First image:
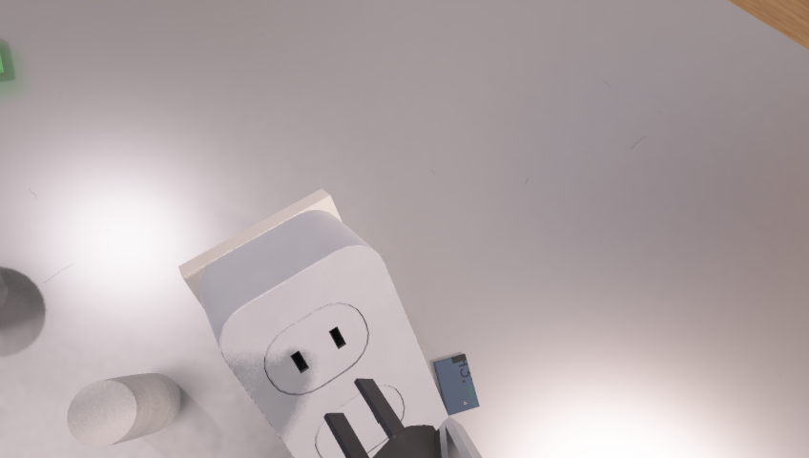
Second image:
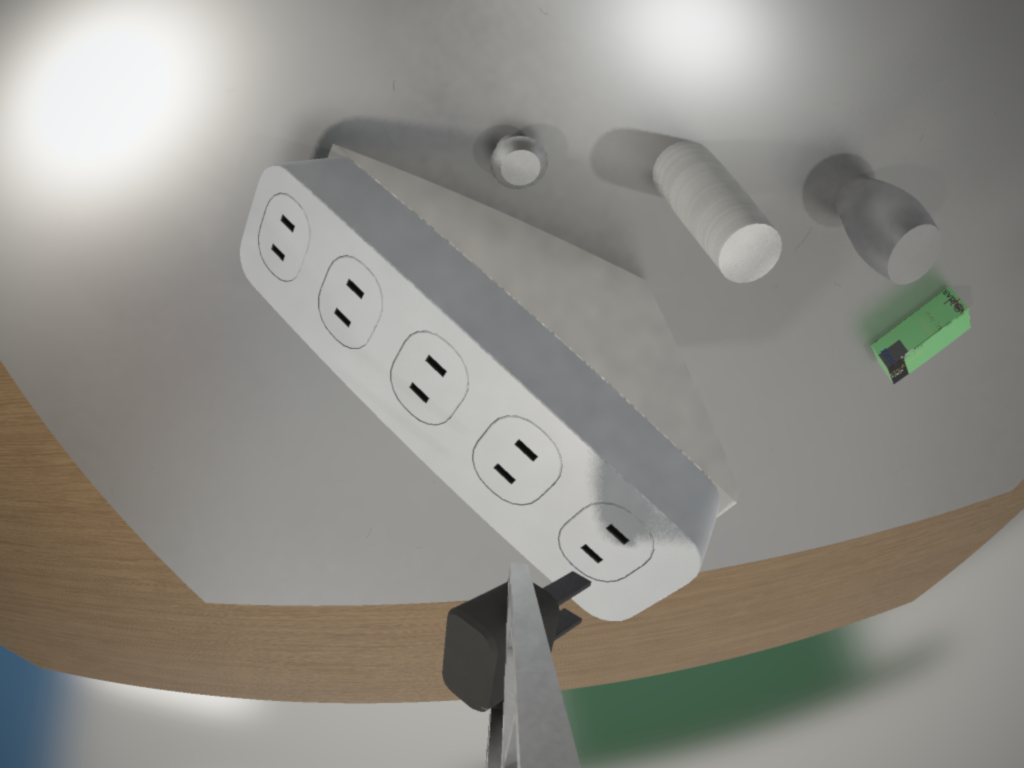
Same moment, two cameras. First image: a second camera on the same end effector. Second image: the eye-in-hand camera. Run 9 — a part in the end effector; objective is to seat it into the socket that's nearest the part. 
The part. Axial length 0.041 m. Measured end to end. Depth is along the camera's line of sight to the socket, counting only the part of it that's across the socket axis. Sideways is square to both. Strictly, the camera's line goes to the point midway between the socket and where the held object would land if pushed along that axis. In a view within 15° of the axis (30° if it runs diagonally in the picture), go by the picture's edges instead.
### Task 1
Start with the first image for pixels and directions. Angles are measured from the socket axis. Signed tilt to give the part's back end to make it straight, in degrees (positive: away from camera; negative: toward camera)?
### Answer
-20.1°
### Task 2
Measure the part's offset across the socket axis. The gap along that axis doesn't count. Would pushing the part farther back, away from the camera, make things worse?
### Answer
No
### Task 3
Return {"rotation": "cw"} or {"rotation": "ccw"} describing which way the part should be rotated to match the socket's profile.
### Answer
{"rotation": "cw"}
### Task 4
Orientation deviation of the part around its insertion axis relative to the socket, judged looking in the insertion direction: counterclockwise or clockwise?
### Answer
counterclockwise
